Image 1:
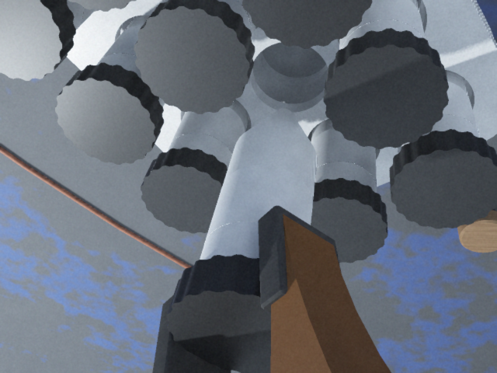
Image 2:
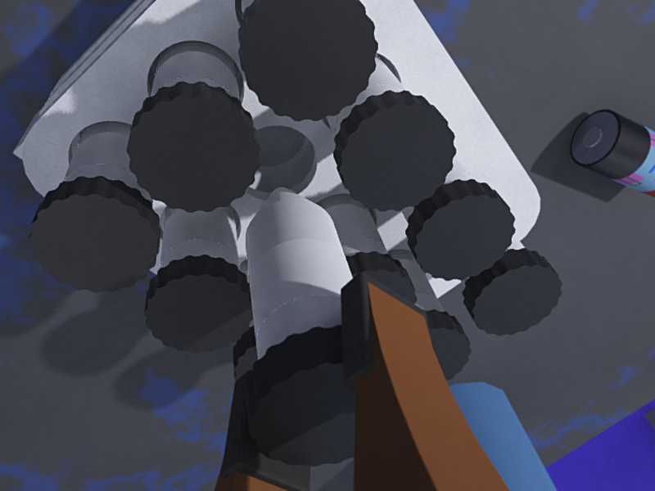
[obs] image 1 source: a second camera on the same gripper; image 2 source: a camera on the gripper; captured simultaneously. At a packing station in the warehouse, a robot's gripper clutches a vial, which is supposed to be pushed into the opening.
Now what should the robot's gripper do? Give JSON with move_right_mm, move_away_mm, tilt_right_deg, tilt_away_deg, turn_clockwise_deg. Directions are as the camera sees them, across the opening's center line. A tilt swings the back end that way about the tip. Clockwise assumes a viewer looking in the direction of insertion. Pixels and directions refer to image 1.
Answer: {"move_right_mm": -0.8, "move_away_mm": -1.1, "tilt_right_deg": 0, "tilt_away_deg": 0, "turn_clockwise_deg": 0}
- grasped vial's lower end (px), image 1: (283, 116)
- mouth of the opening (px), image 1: (289, 78)
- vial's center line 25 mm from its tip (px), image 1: (273, 164)
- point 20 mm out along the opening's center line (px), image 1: (282, 109)
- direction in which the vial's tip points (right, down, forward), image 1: [0.17, -0.66, 0.74]
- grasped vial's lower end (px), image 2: (281, 196)
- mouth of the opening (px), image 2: (275, 165)
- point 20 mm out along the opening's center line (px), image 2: (282, 195)
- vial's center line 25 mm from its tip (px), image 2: (291, 243)
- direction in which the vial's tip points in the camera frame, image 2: [-0.18, -0.58, 0.79]
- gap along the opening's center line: 22 mm
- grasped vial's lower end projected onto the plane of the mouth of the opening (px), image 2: (273, 162)
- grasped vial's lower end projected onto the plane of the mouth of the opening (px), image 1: (291, 81)
